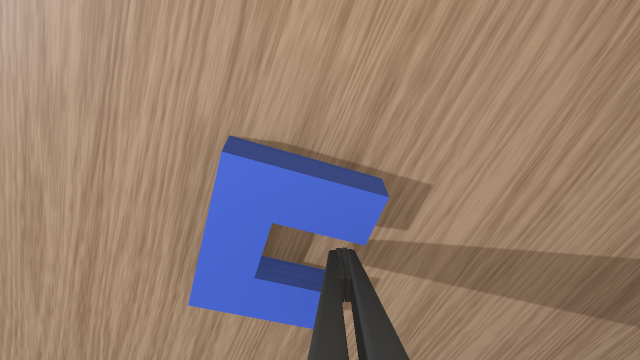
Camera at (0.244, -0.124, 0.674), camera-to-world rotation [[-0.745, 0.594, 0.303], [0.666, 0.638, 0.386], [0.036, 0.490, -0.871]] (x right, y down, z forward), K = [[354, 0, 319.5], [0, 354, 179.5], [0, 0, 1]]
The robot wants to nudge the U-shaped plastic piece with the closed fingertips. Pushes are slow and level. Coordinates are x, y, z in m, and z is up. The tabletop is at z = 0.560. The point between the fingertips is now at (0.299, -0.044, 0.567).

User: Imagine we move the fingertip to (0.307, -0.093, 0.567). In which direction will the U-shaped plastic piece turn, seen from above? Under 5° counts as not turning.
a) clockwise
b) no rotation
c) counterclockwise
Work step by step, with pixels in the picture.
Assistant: The push goes from (341, 259) to (234, 194).
In the picture, it goes mostly left.
The center of mass is at (272, 242).
The push's line passes above the center of mass.
Pushing left, above the center of mass, turns it counterclockwise.
Answer: c

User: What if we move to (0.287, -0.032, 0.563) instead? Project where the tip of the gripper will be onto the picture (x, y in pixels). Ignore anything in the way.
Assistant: (380, 252)

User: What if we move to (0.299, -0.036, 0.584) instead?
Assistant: (358, 301)

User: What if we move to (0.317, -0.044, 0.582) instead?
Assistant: (309, 312)
